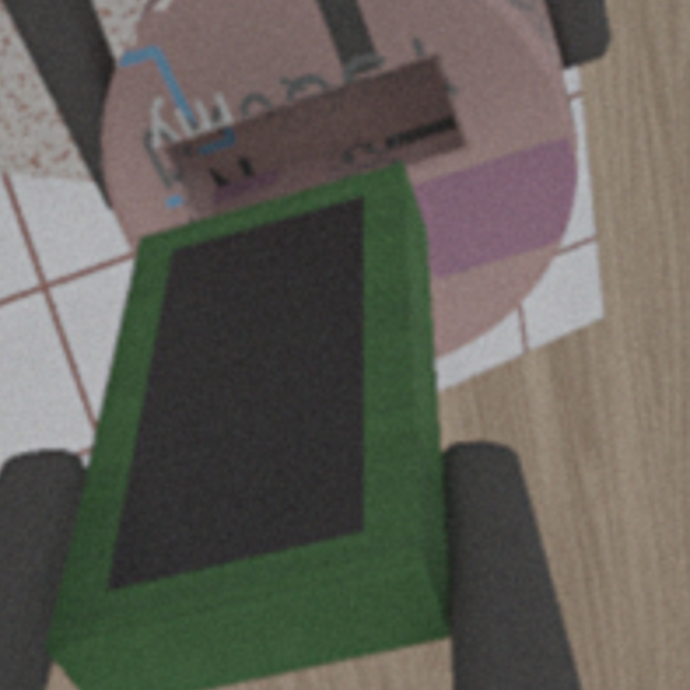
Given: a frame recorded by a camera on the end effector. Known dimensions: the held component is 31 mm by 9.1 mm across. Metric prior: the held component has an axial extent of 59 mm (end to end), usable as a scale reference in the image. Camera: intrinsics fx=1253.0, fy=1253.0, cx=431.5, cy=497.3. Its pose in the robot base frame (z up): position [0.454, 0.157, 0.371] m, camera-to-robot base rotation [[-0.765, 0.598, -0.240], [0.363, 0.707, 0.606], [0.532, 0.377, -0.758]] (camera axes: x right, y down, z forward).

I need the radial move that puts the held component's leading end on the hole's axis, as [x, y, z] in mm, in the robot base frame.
[-3.8, -3.3, 2.6]
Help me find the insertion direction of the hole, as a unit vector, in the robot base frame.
[-0.56, 0.00, -0.83]
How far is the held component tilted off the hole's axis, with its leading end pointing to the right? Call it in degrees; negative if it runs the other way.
-2
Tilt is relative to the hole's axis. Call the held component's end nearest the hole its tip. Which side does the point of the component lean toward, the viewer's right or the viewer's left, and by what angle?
The viewer's left, 2°
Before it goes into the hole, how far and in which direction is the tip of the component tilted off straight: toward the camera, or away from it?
4° toward the camera
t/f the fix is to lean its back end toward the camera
true
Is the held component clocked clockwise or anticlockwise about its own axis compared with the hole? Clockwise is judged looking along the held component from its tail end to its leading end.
Clockwise
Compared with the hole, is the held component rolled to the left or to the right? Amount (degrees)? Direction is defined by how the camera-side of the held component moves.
Right, 2 degrees
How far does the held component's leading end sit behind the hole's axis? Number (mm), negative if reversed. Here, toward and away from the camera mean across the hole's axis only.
5.3
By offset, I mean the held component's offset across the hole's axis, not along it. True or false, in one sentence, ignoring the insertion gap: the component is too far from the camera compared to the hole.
True, it is too far from the camera.
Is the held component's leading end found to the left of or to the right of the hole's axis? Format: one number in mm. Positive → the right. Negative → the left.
-2.1
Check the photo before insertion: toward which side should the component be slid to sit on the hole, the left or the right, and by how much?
The right, 2.1 mm
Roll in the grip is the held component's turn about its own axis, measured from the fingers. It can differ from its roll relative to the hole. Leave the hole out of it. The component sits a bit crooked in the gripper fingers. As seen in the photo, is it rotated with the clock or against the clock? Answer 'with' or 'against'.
against
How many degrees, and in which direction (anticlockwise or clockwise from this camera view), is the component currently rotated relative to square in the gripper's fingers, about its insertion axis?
16°, anticlockwise
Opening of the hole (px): x=314, y=150
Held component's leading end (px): x=284, y=232
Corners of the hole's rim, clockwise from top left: x=162, y=150, x=434, y=57, x=465, y=149, x=205, y=234
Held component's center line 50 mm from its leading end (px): x=257, y=558
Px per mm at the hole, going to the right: 8.6
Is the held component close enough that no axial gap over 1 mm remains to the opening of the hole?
No
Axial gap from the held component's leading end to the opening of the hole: 10.9 mm
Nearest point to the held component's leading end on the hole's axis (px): x=309, y=192
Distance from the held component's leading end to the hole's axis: 5.7 mm
